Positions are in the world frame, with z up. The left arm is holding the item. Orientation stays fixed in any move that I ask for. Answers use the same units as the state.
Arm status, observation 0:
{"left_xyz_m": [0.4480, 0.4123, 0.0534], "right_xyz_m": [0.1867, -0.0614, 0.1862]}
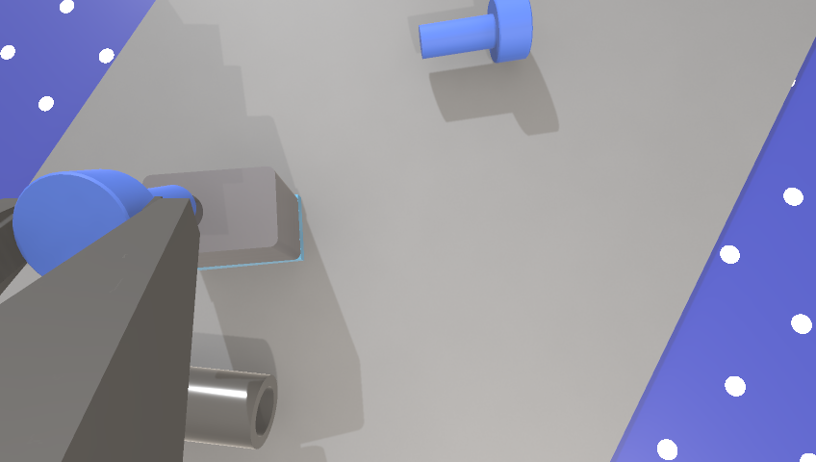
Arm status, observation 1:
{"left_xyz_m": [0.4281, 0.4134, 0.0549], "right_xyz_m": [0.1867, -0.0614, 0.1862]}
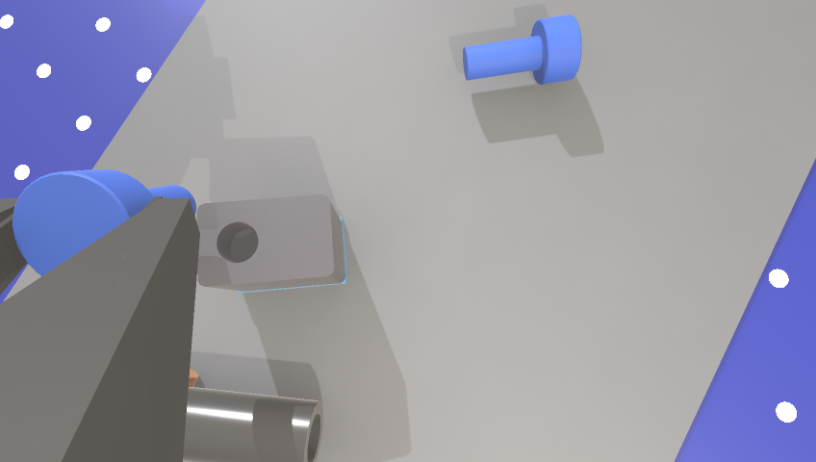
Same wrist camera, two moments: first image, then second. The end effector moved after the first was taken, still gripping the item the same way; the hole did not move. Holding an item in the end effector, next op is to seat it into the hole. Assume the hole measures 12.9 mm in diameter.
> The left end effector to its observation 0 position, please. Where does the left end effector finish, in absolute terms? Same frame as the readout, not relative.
[0.4480, 0.4123, 0.0534]
